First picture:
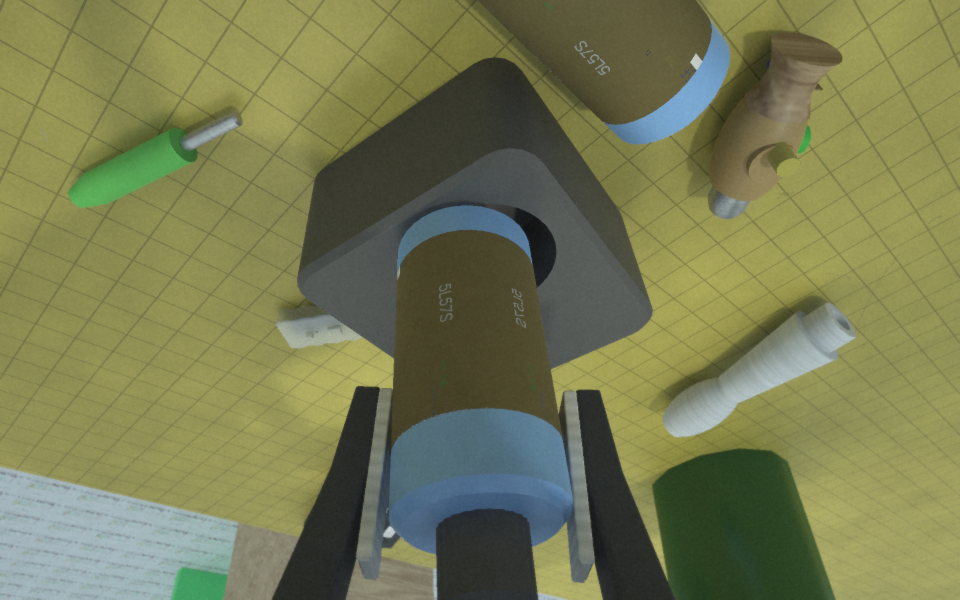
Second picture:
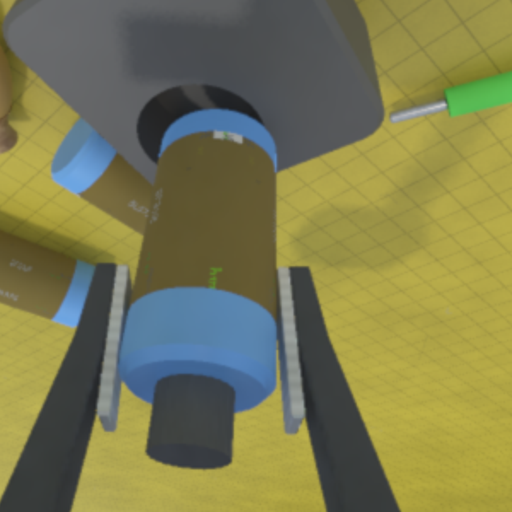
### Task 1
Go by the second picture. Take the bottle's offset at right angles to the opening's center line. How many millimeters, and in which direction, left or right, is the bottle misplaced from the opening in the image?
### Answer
5.3 mm, right

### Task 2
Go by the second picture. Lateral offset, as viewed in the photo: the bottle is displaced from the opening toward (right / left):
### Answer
Right

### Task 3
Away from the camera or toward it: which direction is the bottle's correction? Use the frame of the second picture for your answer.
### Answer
Toward the camera.
